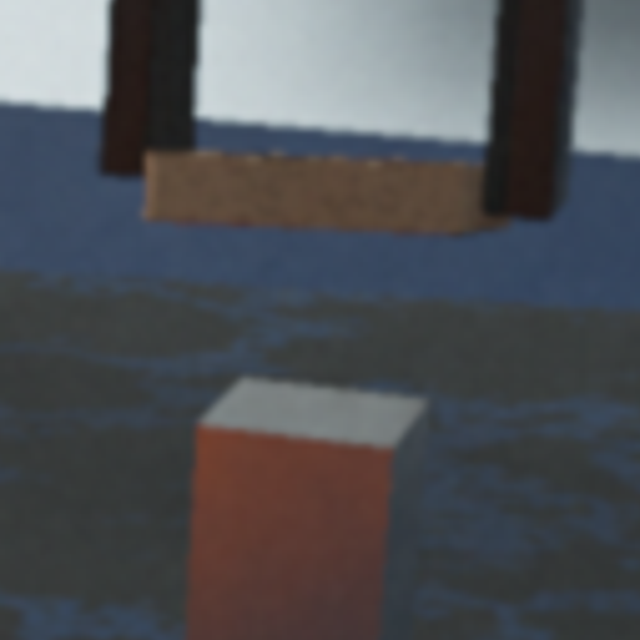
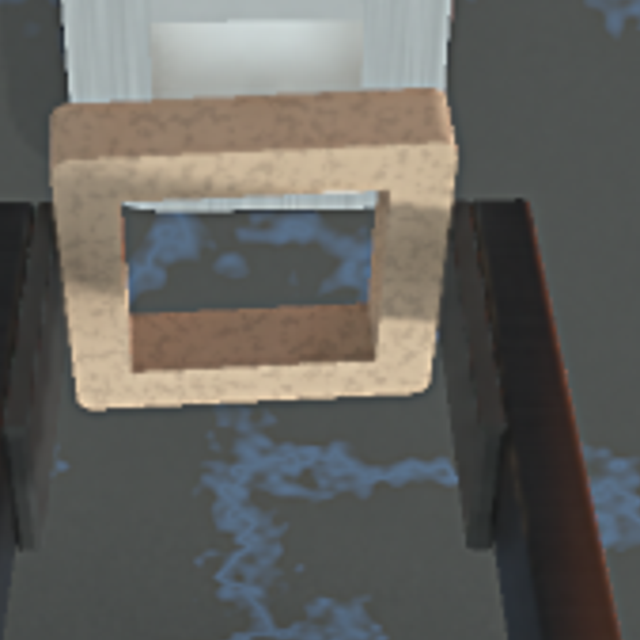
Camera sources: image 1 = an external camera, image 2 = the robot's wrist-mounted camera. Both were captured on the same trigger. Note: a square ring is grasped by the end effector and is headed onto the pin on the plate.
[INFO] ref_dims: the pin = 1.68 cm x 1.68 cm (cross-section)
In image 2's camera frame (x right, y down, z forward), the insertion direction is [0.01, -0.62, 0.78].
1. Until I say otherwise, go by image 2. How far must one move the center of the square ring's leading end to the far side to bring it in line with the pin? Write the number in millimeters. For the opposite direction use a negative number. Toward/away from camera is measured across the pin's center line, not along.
+1
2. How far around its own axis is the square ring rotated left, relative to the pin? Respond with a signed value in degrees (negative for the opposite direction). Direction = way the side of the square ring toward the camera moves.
0
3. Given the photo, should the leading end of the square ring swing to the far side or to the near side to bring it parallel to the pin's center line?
Far side
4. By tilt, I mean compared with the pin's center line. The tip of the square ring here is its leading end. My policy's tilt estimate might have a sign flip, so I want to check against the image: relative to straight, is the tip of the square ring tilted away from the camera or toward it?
The tip is tilted toward the camera.
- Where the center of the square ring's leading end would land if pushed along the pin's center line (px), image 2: (248, 99)
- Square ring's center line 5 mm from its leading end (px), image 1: (335, 166)
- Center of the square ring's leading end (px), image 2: (249, 227)
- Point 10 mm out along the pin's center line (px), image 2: (257, 185)
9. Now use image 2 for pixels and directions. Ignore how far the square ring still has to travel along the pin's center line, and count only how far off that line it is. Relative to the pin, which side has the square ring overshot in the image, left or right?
Left
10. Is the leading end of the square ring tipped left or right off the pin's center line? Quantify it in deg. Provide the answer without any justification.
Left, 3°
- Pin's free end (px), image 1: (315, 411)
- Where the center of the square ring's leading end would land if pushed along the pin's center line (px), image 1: (320, 415)
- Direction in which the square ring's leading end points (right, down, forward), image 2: [-0.05, -0.74, 0.67]
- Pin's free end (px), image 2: (256, 111)
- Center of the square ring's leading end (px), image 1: (333, 225)
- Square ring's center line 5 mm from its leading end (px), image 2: (253, 279)
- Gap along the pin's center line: 17 mm
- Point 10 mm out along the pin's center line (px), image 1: (323, 298)
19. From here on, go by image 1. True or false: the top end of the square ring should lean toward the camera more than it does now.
True
